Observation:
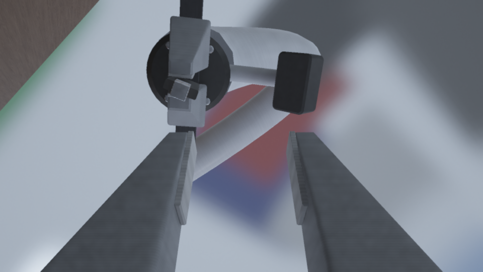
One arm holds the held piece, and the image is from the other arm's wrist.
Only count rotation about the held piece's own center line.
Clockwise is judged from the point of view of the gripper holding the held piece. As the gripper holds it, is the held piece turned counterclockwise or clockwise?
counterclockwise

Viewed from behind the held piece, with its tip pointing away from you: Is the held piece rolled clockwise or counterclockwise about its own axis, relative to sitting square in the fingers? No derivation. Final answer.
counterclockwise

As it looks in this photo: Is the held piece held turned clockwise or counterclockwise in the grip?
clockwise
